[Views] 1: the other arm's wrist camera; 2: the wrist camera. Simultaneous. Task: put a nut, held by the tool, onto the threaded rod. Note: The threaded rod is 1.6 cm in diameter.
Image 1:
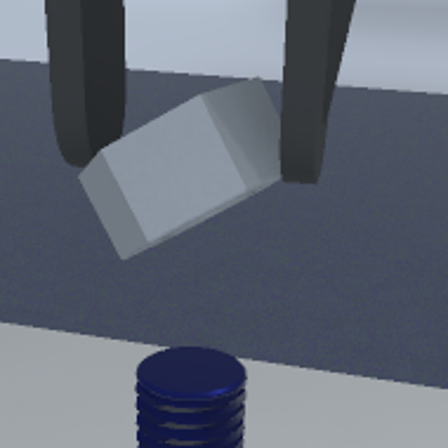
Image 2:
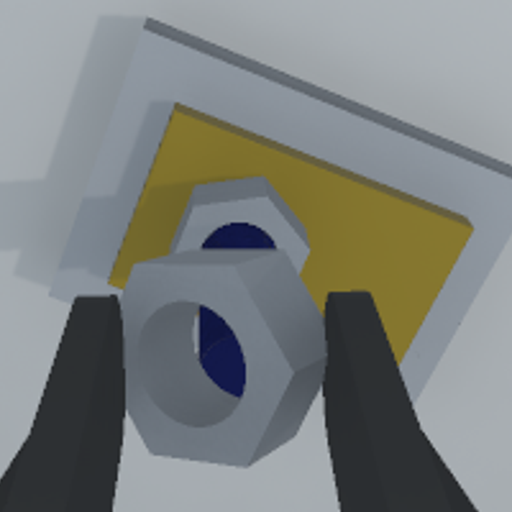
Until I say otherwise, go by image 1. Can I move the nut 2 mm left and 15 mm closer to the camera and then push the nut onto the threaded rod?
No. Tilt the nut's tail end 28° right and 19° closer to the camera, pivoting on its leading end. Then make that move, and push it straight on.
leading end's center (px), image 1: (210, 214)
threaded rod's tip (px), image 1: (191, 368)
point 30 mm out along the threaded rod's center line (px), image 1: (193, 151)
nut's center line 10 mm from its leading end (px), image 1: (178, 150)
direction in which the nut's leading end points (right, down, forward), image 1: [0.46, 0.88, 0.16]
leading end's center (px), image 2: (243, 341)
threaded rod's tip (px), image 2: (245, 378)
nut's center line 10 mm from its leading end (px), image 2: (204, 358)
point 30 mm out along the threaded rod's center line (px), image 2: (251, 488)
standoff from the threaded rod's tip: 17 mm
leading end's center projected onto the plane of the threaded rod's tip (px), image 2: (240, 290)
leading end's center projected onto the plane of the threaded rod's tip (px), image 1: (208, 324)
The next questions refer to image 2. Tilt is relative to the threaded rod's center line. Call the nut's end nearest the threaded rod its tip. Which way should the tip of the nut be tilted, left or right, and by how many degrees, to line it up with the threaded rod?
Left, 31 degrees
